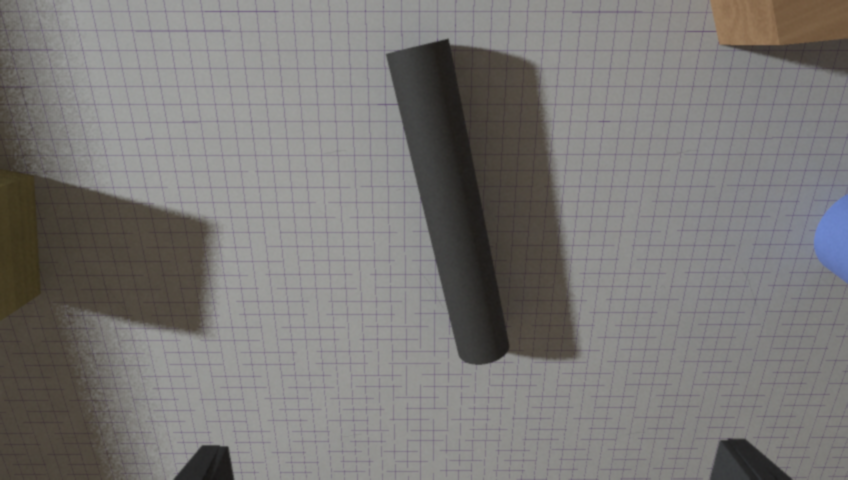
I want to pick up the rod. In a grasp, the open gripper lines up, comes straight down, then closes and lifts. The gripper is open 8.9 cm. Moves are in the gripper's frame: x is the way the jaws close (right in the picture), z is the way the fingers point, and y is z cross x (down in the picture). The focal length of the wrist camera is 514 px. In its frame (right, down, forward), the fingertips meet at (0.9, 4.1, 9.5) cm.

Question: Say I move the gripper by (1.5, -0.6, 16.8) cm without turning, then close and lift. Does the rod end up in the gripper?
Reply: Yes.

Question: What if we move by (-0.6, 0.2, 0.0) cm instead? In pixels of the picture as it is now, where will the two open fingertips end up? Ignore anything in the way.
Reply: (201, 475) and (677, 469)

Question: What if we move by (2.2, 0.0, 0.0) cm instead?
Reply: (351, 463) and (829, 457)
